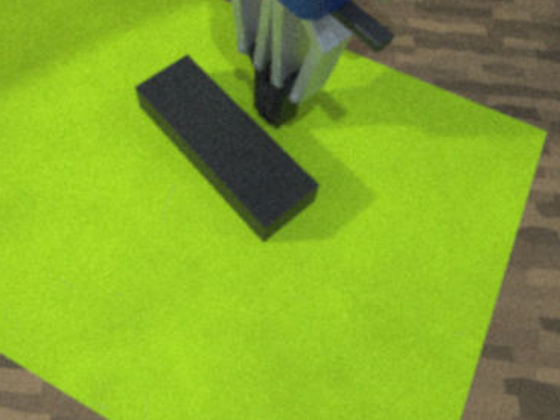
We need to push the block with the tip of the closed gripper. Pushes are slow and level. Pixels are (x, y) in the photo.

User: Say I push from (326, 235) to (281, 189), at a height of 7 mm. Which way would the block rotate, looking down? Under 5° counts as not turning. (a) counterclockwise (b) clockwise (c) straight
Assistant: c
